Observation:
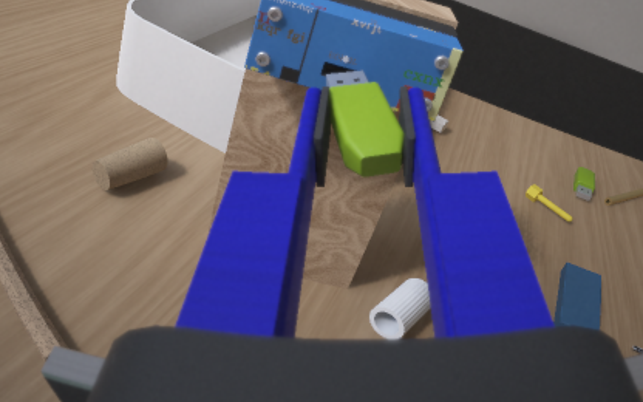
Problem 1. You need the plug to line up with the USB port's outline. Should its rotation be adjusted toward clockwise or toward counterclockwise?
It should be adjusted toward clockwise.

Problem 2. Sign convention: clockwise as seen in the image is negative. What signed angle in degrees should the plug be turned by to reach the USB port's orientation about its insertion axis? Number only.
-17

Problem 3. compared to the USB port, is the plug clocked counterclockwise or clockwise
counterclockwise

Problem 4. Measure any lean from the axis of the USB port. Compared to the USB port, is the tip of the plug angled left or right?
Left.

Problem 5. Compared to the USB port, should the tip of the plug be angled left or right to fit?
Right.

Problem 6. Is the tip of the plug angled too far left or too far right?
Too far left

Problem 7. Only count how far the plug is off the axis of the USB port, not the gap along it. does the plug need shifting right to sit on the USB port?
no

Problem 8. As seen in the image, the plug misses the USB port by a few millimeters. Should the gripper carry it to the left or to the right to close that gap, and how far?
To the left, 1.3 mm

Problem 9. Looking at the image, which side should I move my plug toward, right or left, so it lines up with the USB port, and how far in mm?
Left, 1.3 mm

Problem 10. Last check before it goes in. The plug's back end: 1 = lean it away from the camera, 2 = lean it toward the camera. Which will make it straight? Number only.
2

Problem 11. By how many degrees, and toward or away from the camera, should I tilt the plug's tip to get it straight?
5 degrees, away from the camera.
